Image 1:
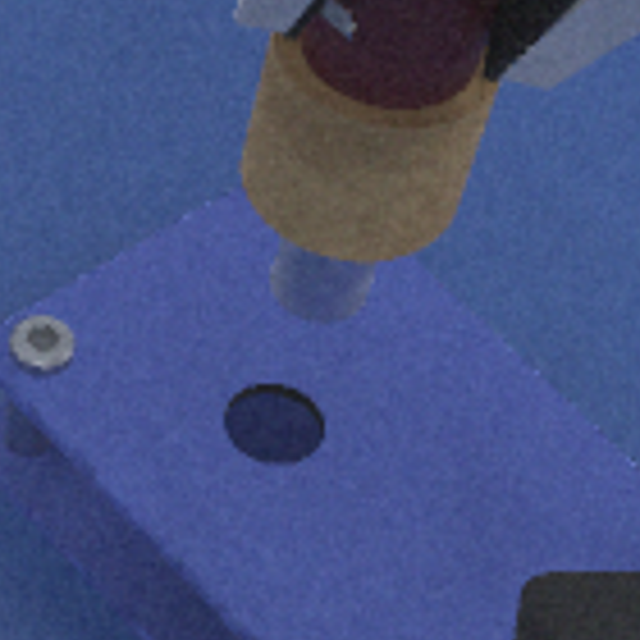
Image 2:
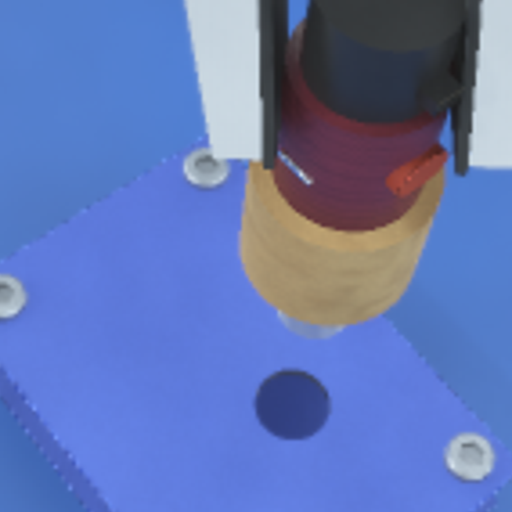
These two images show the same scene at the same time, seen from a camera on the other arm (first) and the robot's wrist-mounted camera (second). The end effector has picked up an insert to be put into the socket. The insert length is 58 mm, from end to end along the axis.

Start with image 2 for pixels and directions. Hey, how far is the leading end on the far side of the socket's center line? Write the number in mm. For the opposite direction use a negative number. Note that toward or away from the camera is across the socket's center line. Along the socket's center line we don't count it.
2.6
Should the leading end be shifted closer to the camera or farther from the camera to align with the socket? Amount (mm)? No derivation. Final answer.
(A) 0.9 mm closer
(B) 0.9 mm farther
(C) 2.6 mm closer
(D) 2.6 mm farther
C
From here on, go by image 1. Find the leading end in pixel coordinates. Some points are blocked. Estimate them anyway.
(318, 287)
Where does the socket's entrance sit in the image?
(274, 423)
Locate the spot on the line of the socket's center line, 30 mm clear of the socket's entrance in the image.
(330, 228)
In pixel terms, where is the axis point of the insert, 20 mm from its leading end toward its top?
(361, 138)
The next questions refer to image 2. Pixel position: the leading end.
(314, 305)
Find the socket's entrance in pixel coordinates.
(292, 404)
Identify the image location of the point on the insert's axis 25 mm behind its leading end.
(339, 199)
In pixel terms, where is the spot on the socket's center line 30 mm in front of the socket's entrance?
(317, 304)
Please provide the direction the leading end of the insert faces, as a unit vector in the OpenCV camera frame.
[-0.14, 0.52, 0.84]
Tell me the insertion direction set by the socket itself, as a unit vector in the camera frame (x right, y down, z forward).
[-0.14, 0.53, 0.84]
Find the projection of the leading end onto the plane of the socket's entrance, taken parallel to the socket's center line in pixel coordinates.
(294, 386)
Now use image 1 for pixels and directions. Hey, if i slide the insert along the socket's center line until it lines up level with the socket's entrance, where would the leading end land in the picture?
(273, 444)
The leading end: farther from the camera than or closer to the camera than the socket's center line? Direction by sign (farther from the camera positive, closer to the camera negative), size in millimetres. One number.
-2.6
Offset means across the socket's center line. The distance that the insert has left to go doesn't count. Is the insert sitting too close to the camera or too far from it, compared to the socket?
Too close
